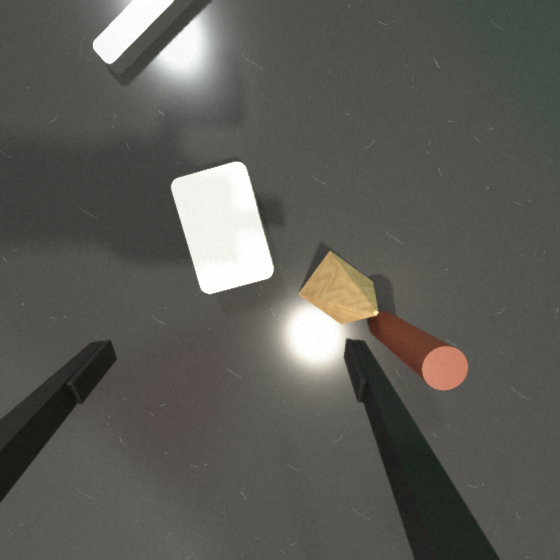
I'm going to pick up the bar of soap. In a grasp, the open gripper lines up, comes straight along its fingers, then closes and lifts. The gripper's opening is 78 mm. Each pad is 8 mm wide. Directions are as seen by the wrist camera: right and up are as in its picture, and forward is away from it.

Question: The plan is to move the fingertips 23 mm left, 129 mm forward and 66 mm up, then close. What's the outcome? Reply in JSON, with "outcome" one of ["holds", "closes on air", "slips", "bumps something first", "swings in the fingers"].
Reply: {"outcome": "holds"}

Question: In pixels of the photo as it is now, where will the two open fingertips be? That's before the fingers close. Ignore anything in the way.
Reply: (182, 227) and (278, 227)

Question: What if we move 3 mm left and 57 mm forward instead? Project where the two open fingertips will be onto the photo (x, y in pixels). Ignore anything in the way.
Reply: (172, 322) and (314, 321)
